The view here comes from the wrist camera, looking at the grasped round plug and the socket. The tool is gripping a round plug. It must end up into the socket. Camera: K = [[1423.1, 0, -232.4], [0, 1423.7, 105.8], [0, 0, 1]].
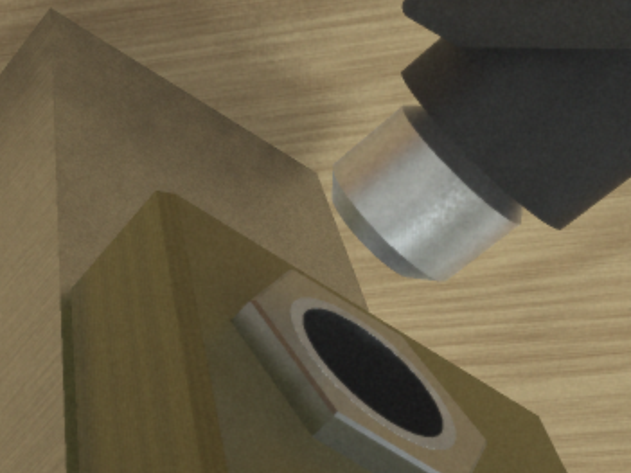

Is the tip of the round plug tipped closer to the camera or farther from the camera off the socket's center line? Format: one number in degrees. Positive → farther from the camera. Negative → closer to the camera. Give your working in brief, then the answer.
Tip at (371, 235)
20 mm back along its center line: (530, 107)
If it were straight, that would be at (510, 93)
The difference has a component of 2.7 px farther from the camera
At about 1.81 px/mm, that's 2.7 / 1.81 = 1.5 mm
Its rear end leans asin(1.5 / 20) = 4° that way, so its tip points closer to the camera
So: -4

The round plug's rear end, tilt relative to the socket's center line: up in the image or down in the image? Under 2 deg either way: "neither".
down

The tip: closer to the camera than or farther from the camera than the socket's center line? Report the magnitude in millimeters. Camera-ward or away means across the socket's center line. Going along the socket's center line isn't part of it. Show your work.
Tip at (371, 235), socket at (372, 370)
Gap along the axis ≈ 7.9 mm
Pushed straight in, it lands at (320, 287)
Its miss has a component of 28.1 px farther from the camera
Scale that way ≈ 3.27 px/mm
Offset = 28.1 / 3.27 = 8.6 mm
So: farther, 8.6 mm
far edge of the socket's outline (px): (390, 349)
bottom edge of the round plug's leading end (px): (410, 276)
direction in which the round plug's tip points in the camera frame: [-0.61, 0.67, 0.43]
